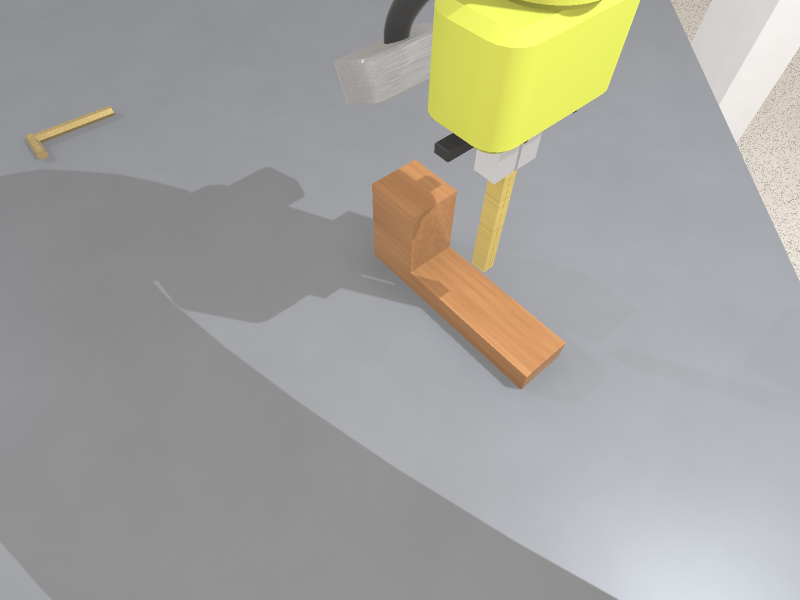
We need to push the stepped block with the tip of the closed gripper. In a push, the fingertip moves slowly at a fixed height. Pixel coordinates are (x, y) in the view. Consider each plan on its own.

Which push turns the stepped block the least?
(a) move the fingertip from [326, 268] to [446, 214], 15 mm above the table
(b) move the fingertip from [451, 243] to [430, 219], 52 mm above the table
(b)

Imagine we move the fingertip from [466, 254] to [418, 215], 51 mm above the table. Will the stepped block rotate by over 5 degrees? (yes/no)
no

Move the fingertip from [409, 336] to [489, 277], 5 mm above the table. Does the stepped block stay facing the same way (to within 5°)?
No

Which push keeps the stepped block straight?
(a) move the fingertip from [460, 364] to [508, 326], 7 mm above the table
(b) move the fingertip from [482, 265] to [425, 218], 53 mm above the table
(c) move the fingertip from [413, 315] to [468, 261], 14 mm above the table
(b)

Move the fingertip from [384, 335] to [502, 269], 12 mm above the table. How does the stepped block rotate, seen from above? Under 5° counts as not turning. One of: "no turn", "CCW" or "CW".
CCW

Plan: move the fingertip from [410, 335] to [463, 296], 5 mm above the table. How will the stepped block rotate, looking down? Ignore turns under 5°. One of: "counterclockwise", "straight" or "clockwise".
counterclockwise
